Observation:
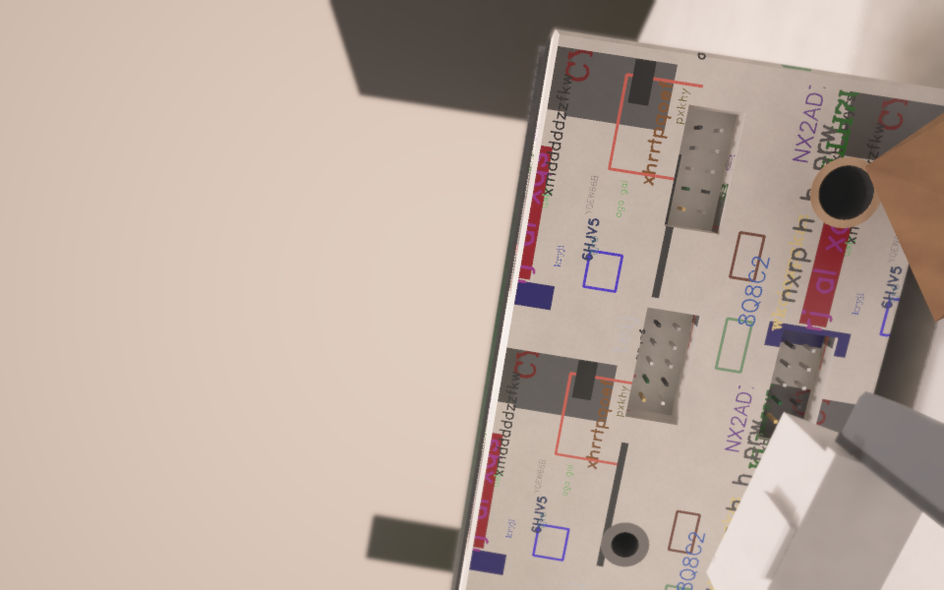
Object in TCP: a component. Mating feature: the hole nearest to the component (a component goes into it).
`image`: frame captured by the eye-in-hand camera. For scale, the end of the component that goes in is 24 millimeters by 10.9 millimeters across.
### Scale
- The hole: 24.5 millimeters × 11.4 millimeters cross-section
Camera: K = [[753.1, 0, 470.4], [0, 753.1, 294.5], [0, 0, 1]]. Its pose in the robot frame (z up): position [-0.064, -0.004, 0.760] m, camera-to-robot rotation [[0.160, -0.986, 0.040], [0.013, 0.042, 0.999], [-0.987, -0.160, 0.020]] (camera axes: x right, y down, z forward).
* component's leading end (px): (782, 507)
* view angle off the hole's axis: 20°
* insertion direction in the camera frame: [0.05, -0.19, 0.98]
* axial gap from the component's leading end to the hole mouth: 63.7 mm
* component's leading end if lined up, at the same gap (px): (760, 504)
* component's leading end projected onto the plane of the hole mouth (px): (676, 368)
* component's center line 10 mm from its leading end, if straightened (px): (812, 547)

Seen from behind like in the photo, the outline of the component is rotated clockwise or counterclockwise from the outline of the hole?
clockwise

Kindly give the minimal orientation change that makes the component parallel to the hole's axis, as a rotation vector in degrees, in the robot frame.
[0, 0, 0]

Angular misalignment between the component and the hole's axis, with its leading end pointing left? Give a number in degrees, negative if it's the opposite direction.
0

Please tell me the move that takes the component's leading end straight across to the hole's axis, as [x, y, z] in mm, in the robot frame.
[-0.1, 0.0, 2.9]

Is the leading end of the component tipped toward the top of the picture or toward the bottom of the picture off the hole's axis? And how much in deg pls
0°

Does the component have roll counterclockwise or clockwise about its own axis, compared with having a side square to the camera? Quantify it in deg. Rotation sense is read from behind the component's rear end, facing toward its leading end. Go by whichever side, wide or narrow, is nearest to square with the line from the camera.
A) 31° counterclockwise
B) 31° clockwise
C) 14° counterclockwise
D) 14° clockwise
A

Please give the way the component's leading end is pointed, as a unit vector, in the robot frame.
[0.23, 0.97, 0.00]
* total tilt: 0°
